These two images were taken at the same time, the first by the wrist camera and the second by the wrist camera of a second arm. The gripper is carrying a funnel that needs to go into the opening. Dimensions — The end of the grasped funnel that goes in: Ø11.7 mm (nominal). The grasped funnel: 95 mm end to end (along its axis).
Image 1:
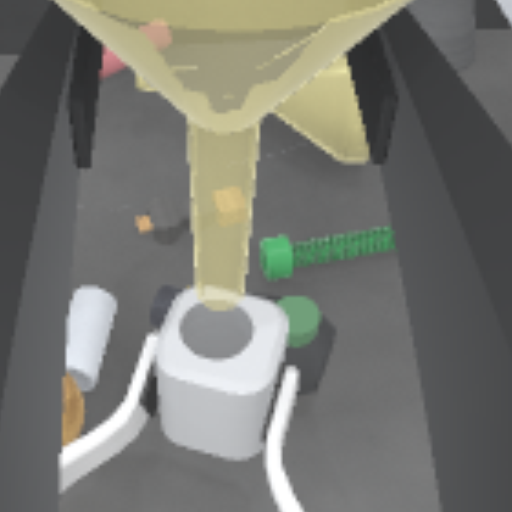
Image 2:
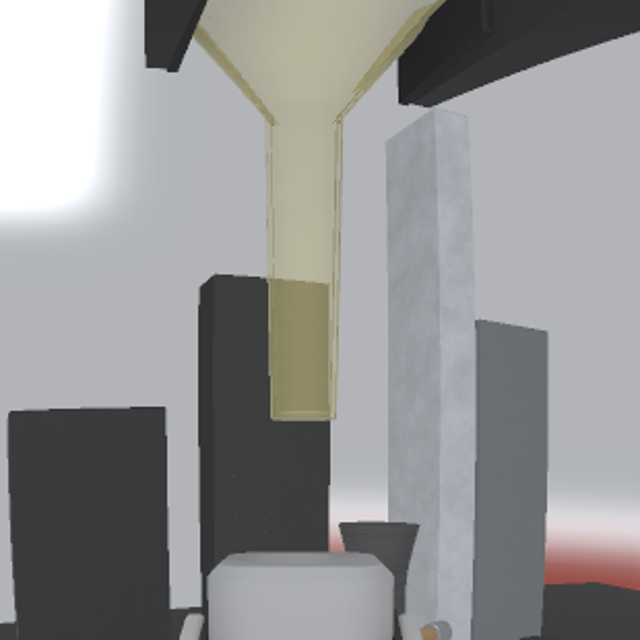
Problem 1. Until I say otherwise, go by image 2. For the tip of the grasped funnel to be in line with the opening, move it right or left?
Left
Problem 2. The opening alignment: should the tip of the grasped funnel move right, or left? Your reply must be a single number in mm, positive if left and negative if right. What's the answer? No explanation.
2
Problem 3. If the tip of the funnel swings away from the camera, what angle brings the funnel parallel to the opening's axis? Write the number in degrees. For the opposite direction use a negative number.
0
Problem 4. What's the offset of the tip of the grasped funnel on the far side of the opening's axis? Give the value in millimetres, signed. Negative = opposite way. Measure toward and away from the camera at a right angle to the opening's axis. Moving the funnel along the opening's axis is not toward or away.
-5
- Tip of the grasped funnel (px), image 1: (220, 291)
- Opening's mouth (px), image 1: (216, 329)
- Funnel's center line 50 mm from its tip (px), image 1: (224, 97)
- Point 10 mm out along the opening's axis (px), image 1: (216, 302)
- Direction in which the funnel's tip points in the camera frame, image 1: [-0.04, 0.79, 0.61]
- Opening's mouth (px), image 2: (291, 558)
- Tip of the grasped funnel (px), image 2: (303, 418)
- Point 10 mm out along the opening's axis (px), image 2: (290, 491)
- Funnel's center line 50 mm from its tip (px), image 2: (304, 104)
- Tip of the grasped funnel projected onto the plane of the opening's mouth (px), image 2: (303, 561)
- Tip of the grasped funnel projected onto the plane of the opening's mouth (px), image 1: (219, 348)
